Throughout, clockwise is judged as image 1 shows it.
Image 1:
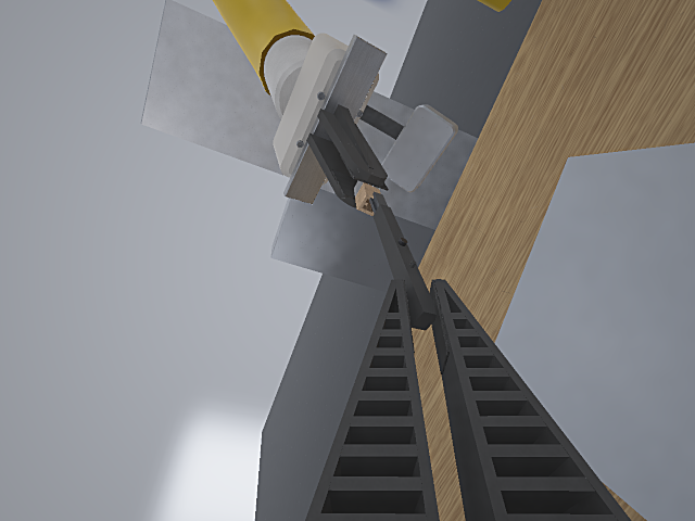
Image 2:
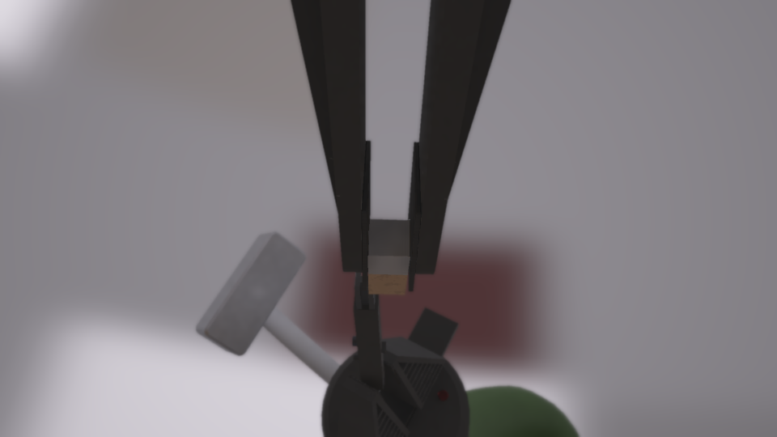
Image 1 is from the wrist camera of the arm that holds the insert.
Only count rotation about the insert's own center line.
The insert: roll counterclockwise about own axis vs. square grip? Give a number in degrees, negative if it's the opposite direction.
-27

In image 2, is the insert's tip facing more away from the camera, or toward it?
toward

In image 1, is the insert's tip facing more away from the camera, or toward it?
away

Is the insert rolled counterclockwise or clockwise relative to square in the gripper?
clockwise
